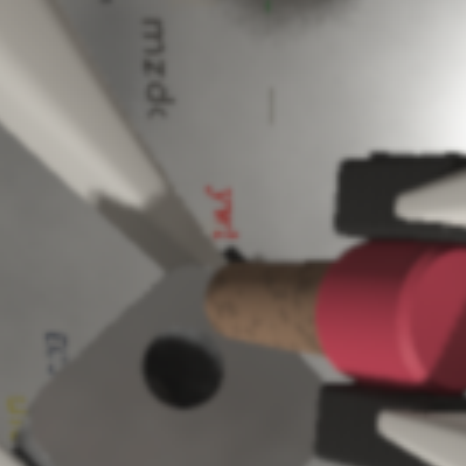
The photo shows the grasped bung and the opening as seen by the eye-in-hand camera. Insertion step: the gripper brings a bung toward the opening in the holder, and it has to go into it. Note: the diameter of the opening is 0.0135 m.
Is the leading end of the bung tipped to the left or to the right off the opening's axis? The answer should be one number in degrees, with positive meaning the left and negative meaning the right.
21

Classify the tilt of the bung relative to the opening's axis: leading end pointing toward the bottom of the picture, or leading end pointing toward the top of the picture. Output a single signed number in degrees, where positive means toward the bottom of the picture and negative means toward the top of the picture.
-14

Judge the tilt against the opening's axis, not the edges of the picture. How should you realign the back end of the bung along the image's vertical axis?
Tilt it up

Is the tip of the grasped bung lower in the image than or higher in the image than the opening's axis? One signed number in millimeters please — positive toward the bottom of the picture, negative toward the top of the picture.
-5

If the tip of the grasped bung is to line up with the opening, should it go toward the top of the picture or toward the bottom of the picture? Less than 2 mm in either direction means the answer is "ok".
down
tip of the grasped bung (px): (236, 300)
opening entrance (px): (183, 367)
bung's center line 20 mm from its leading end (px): (323, 307)
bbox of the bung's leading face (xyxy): [204, 262, 267, 338]
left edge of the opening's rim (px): (141, 365)
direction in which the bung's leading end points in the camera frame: [-0.59, -0.01, 0.81]
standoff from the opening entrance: 28 mm
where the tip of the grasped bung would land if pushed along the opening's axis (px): (196, 340)
